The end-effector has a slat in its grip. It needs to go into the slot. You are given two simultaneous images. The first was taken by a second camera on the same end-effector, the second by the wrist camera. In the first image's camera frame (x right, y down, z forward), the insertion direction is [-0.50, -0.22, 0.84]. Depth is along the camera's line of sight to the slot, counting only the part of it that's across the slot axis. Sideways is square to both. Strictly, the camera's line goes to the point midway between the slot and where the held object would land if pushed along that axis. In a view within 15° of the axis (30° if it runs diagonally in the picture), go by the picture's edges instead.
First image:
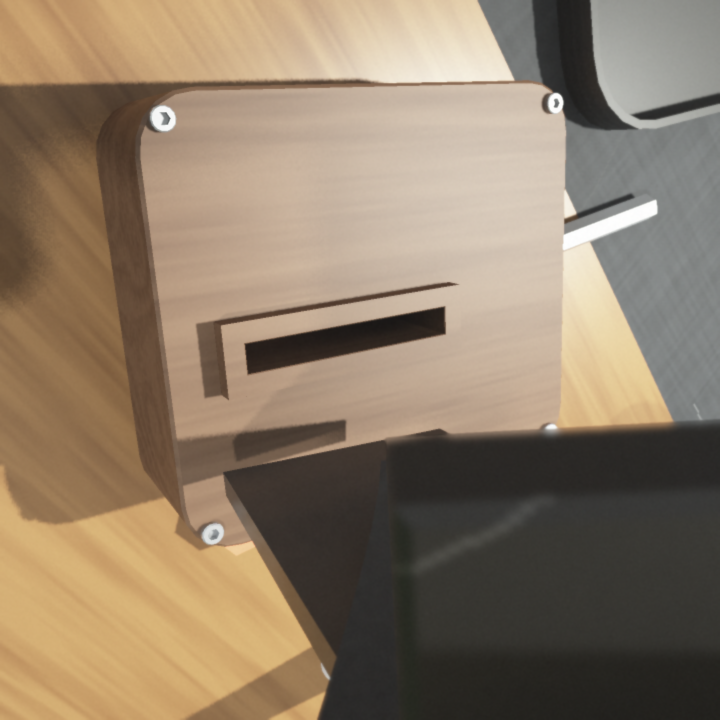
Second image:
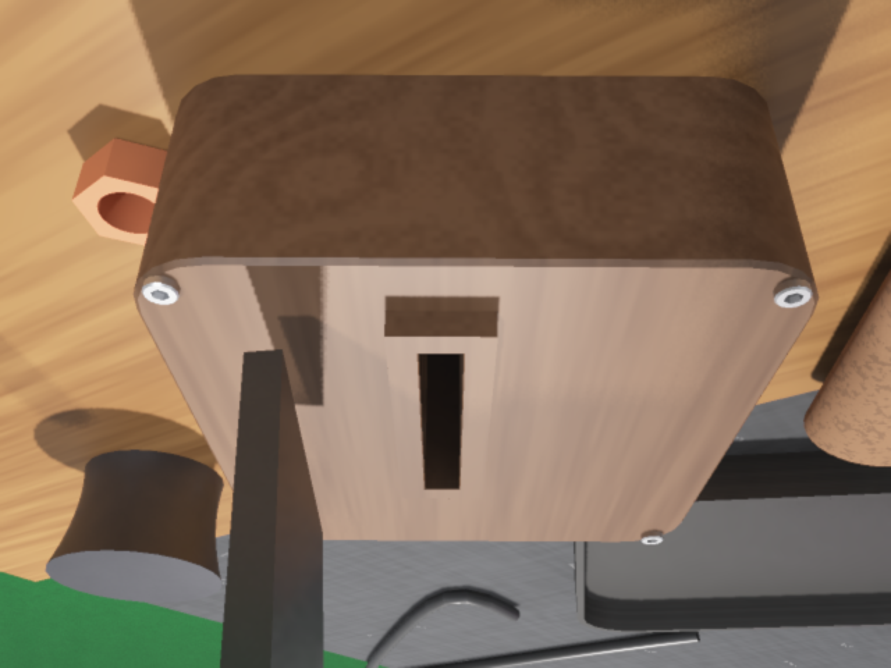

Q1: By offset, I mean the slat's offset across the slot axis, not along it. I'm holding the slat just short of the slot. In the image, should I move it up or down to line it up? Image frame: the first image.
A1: up
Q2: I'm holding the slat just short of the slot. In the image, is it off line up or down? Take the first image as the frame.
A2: down
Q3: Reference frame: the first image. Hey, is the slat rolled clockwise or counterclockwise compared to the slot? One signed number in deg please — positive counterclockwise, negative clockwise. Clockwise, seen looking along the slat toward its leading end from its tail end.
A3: 0.0
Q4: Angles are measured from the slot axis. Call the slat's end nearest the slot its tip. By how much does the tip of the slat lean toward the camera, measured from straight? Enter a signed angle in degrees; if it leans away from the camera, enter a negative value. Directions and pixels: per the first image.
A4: -11.1°
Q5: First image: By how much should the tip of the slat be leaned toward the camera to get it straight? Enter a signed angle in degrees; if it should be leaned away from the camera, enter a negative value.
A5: 11.1°
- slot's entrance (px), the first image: (352, 338)
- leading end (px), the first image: (337, 460)
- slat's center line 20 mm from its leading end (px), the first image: (371, 489)
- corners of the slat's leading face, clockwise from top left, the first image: (222, 471), (439, 428), (441, 450), (225, 495)
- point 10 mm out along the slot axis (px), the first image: (376, 347)
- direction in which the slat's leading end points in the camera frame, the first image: [-0.34, -0.14, 0.93]
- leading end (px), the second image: (288, 453)
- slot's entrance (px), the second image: (441, 431)
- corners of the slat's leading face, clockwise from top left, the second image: (243, 350), (282, 348), (323, 532), (293, 534)
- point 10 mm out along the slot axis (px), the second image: (441, 488)
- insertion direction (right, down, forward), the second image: [0.01, -0.84, 0.54]
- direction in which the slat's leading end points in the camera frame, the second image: [-0.10, -0.74, 0.67]
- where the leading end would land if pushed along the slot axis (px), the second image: (294, 401)
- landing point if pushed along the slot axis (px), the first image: (318, 447)
